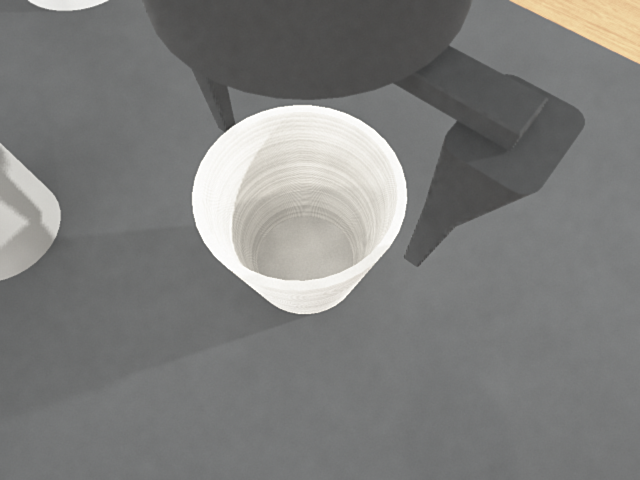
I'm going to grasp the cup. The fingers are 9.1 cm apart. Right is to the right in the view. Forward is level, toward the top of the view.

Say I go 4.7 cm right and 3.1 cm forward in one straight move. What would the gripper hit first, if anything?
Nothing
